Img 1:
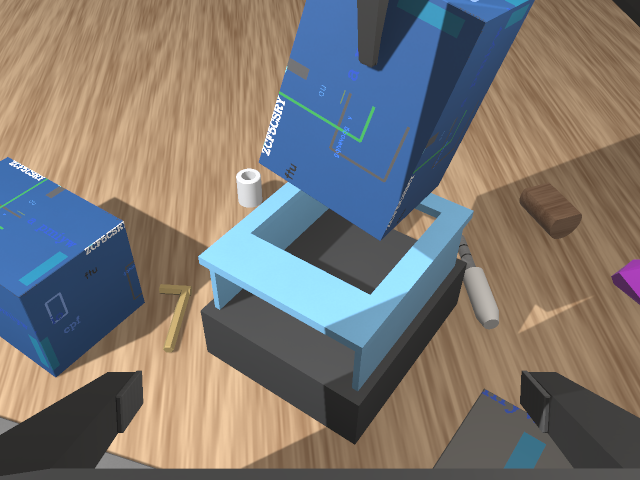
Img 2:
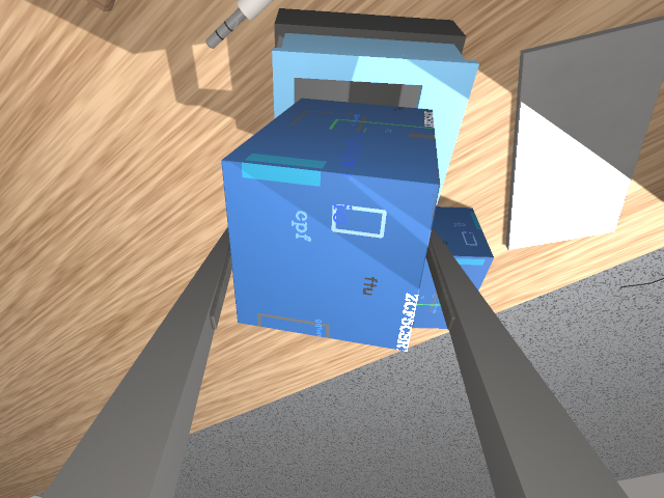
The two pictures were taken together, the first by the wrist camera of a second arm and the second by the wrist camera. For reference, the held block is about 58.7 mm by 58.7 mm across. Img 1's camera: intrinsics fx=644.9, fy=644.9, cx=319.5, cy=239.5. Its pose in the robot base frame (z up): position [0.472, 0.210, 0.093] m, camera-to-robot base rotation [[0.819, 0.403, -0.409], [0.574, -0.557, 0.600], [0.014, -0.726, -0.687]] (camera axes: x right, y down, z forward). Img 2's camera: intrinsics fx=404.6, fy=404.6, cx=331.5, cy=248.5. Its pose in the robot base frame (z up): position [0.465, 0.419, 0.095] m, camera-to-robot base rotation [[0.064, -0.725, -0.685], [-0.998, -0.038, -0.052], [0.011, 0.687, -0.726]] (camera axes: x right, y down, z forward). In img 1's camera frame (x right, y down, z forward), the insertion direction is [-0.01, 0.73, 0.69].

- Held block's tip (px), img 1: (353, 175)
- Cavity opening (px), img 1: (347, 222)
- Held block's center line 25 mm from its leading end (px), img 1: (373, 125)
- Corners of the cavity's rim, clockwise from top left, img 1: (250, 233), (330, 164), (441, 212), (370, 294)
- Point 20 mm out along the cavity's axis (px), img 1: (350, 188)
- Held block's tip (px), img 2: (360, 166)
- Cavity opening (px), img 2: (352, 140)
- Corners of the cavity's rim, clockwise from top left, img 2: (293, 77), (423, 85), (399, 191), (293, 186)
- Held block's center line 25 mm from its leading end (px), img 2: (352, 185)
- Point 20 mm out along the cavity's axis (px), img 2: (354, 160)
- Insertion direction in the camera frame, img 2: [-0.01, -0.69, 0.73]
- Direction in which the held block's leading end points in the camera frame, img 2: [0.19, -0.51, 0.84]
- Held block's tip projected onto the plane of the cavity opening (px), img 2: (356, 136)
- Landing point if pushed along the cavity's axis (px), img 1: (349, 227)

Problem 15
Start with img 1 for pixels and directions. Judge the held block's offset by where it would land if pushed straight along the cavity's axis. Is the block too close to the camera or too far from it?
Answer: Too close

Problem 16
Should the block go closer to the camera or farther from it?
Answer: Farther

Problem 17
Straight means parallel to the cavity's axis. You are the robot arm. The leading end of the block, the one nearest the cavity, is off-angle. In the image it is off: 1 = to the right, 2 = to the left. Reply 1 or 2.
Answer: 2

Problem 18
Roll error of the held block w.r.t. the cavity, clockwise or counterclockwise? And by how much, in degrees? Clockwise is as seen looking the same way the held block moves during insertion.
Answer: 2.1° counterclockwise

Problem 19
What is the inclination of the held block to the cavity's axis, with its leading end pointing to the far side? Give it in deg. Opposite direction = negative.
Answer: -4.8

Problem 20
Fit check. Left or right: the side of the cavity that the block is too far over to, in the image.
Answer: Right

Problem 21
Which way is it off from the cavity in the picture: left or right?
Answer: Right

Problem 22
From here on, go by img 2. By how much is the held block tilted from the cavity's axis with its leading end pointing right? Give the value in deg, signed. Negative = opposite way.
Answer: 9.6

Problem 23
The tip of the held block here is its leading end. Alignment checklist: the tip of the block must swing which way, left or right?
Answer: left
